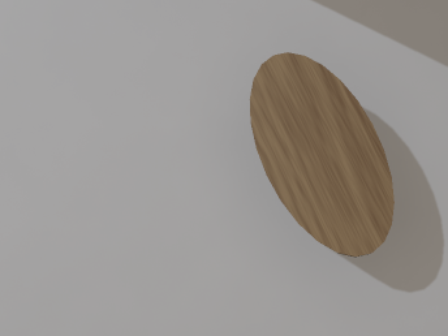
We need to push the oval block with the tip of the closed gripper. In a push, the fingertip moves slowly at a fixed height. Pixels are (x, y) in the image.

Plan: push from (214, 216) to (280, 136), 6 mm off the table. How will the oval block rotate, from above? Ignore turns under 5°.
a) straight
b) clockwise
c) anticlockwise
b

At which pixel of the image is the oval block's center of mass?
(322, 156)

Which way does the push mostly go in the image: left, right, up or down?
up
